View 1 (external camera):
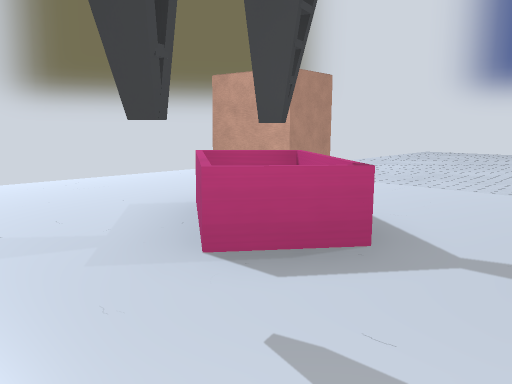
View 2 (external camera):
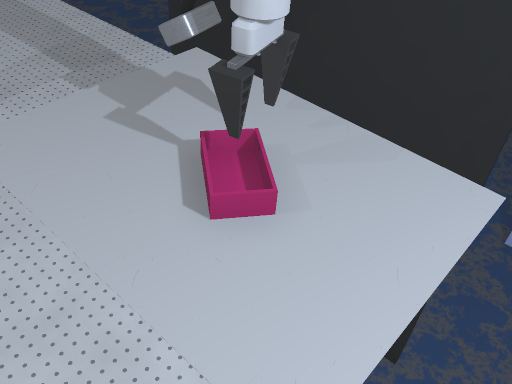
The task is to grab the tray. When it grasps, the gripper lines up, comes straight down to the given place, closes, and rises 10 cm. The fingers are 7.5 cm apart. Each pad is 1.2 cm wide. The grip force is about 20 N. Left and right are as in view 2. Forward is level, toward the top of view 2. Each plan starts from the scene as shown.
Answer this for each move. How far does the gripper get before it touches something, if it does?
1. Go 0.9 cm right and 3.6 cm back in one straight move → All the way
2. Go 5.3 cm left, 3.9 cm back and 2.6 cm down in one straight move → About 4.6 cm
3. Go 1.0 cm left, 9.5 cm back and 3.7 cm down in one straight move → About 4.6 cm
